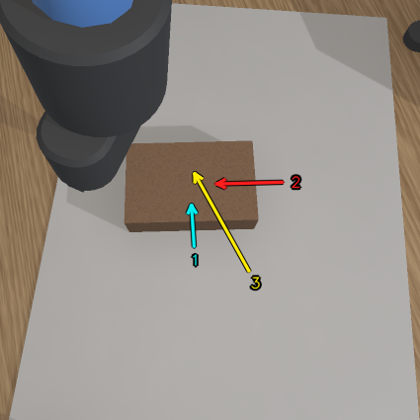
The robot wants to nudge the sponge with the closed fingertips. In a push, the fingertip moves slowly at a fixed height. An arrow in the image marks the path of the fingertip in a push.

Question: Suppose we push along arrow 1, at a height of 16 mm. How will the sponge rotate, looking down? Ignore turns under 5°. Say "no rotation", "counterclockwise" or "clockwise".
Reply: no rotation
